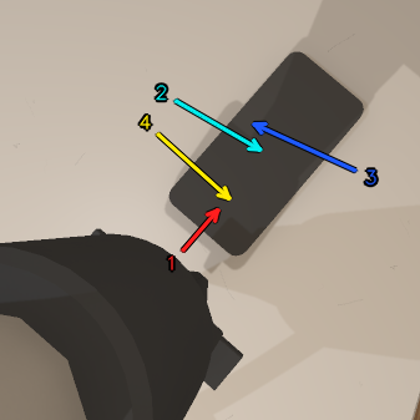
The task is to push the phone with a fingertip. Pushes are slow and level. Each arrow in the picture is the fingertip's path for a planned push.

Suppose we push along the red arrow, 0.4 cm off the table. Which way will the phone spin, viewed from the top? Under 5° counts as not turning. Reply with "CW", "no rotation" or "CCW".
no rotation
